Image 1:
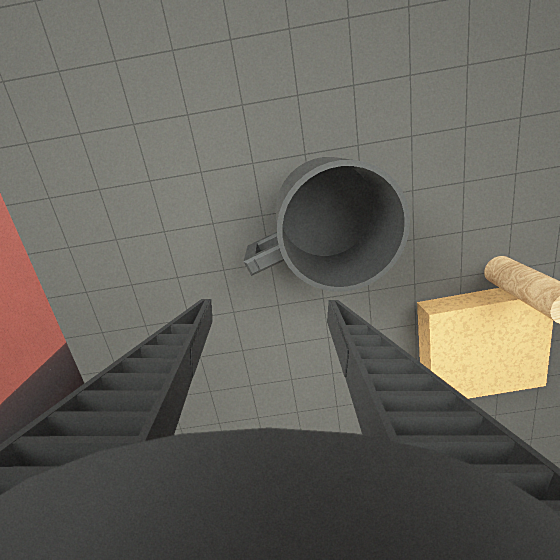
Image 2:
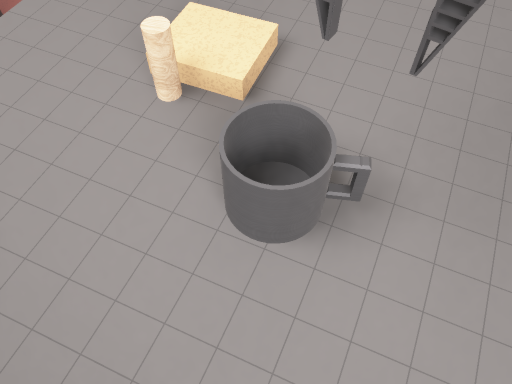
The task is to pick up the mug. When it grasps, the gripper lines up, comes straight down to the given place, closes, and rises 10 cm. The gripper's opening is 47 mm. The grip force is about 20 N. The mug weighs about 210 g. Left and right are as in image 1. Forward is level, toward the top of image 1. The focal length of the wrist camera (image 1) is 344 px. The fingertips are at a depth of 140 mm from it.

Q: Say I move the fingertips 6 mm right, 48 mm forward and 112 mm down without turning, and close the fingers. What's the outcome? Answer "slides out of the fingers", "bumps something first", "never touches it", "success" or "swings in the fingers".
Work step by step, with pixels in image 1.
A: Open fingertips: [244, 169] and [315, 170]
Their height above the table: 54 mm
Way in: a finger hits the mug at [320, 172].
Answer: bumps something first
